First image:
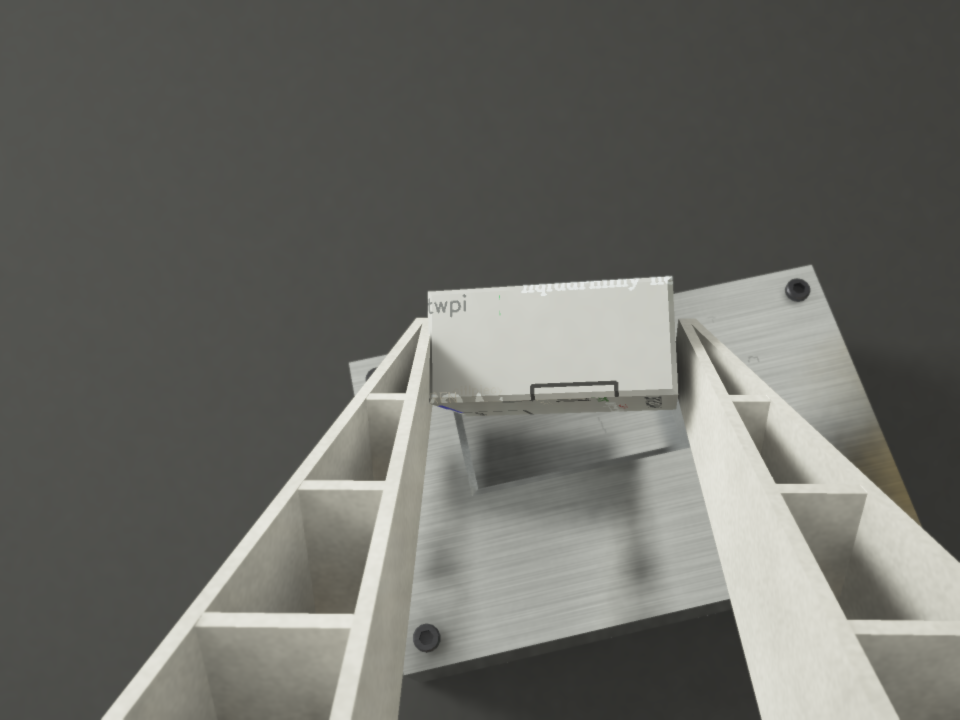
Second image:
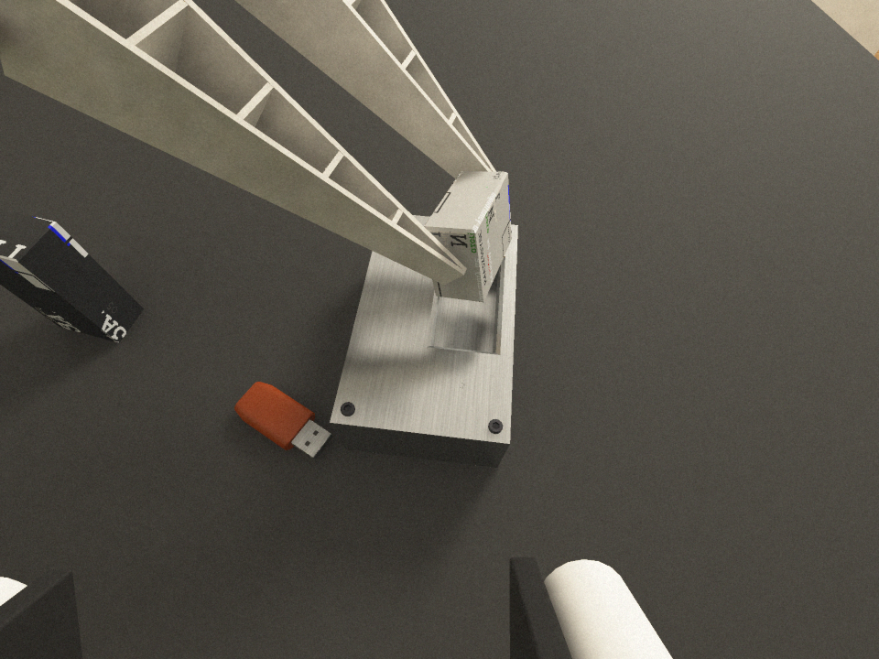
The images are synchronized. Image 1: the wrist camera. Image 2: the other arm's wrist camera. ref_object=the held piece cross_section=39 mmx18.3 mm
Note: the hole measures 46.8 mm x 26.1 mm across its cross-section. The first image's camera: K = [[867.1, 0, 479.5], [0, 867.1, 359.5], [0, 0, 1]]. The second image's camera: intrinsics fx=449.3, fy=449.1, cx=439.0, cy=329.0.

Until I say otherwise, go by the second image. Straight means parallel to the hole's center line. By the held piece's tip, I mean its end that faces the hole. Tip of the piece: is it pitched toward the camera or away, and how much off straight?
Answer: Toward, 13°
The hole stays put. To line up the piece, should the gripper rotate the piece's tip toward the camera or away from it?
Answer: Rotate the tip 13° away from the camera.
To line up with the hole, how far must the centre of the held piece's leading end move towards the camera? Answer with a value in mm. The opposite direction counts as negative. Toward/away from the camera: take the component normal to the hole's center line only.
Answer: 2
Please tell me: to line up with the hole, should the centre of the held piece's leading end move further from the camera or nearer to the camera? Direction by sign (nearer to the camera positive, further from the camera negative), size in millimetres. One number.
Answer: 2
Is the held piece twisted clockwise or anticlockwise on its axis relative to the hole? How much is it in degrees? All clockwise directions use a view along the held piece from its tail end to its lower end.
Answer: Clockwise, 13 degrees
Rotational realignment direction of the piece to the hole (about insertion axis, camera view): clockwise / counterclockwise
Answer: counterclockwise
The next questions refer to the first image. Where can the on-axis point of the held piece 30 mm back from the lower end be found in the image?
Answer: [547, 340]
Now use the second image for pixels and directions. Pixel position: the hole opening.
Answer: [468, 298]
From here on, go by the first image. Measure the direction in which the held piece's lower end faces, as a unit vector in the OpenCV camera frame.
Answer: [0.21, 0.14, 0.97]
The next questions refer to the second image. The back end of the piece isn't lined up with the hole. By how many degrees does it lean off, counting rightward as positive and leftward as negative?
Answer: -12°
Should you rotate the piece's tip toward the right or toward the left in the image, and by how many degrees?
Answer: Toward the left, 12°
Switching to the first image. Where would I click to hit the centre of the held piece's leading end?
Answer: [568, 365]
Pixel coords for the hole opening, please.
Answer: [573, 403]
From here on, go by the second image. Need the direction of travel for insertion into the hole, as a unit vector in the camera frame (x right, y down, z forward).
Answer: [-0.02, 0.51, 0.86]
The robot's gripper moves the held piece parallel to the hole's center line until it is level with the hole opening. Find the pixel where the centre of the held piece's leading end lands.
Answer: [472, 295]
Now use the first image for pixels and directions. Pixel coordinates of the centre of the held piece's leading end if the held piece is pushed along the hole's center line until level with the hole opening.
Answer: [562, 398]
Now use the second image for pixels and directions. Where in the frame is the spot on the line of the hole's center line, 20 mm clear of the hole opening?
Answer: [472, 269]
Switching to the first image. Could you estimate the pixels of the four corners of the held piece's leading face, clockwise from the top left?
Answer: [471, 327], [667, 316], [671, 405], [473, 412]
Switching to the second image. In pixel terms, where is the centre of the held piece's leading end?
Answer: [475, 267]
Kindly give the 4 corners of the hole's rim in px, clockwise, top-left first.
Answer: [443, 253], [501, 258], [496, 351], [430, 343]
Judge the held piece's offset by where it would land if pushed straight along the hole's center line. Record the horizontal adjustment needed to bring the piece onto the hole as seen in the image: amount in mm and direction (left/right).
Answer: 1 mm left
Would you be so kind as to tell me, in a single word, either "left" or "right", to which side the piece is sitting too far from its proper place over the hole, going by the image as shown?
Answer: right
